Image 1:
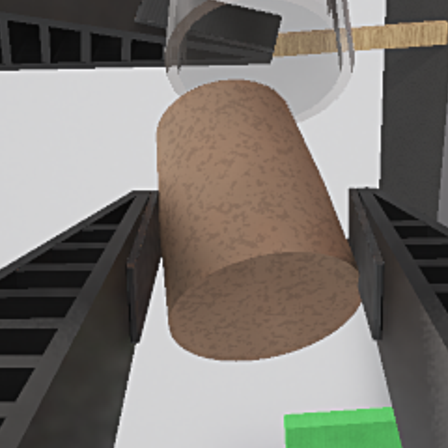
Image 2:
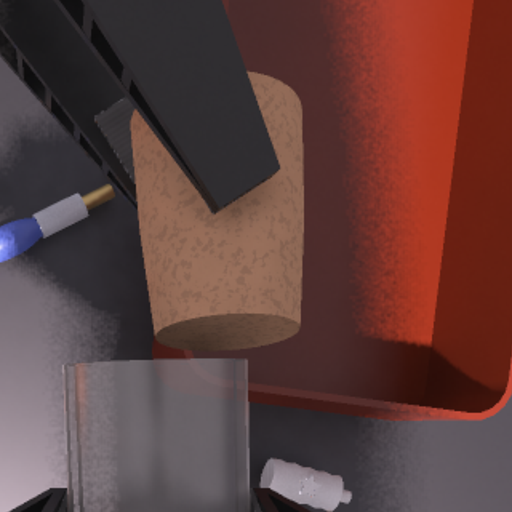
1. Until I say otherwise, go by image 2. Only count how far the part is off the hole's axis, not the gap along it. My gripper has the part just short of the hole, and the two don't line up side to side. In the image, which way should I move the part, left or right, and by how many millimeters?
Left, 14.6 mm

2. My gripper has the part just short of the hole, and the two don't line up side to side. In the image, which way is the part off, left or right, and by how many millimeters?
Right, 14.6 mm

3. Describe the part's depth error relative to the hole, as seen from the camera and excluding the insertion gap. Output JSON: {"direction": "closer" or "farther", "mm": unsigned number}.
{"direction": "closer", "mm": 4.8}

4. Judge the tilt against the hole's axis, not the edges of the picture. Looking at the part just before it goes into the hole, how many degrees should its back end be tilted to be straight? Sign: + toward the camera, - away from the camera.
+11°

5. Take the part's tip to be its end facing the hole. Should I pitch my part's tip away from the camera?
Yes.

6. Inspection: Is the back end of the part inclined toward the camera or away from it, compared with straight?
The back end is inclined 11° away from the camera.
